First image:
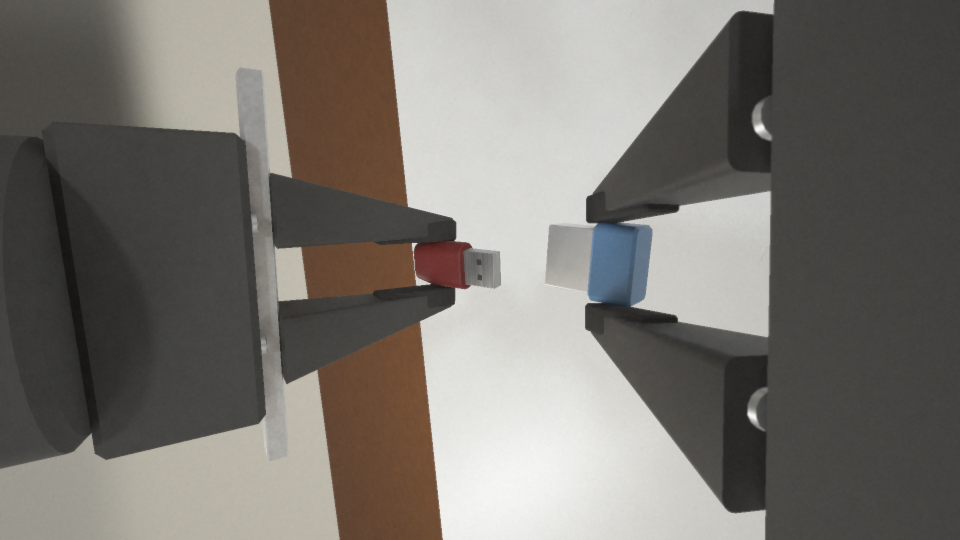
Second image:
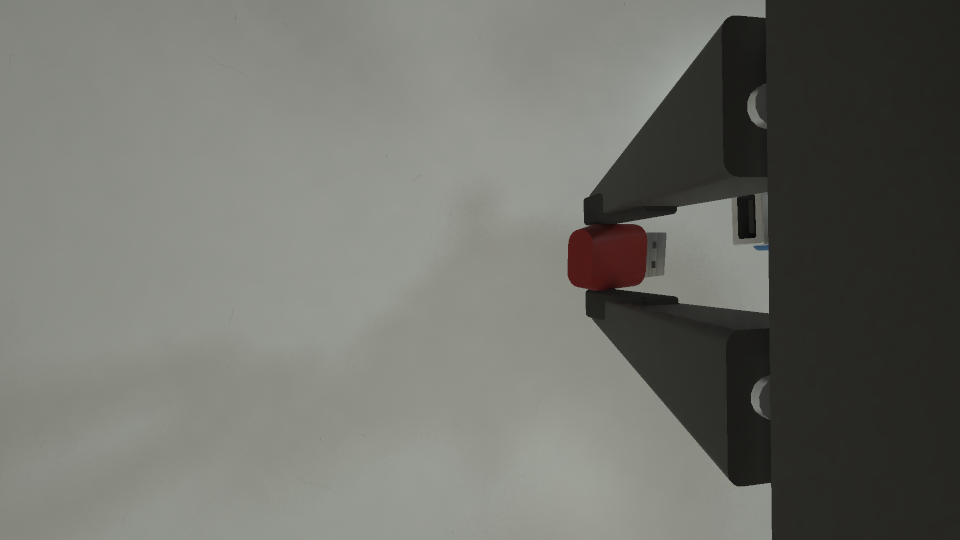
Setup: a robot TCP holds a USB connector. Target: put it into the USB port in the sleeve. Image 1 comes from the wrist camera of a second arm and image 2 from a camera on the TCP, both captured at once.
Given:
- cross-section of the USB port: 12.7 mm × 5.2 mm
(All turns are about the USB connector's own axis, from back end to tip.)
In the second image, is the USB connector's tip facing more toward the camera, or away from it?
away
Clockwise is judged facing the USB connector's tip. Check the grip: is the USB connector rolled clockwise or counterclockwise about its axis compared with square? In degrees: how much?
5.6° counterclockwise
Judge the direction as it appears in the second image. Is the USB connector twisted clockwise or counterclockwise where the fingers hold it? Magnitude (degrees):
5.6° clockwise
